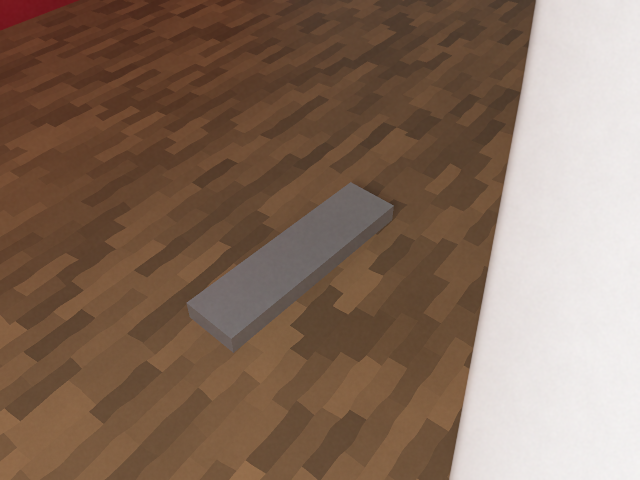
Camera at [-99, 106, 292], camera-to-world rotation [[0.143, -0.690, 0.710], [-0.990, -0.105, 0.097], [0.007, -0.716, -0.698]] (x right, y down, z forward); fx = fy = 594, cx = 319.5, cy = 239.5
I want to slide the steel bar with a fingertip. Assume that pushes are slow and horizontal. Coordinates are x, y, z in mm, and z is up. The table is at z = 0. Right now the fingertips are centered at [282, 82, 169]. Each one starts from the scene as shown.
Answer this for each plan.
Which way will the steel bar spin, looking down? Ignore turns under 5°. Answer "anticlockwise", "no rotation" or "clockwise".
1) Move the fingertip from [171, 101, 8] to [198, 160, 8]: anticlockwise
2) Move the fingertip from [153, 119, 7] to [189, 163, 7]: anticlockwise
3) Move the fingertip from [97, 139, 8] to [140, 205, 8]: clockwise
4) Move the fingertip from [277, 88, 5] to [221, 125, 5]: no rotation
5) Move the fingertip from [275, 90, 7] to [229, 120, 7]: no rotation
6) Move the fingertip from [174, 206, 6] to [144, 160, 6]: anticlockwise
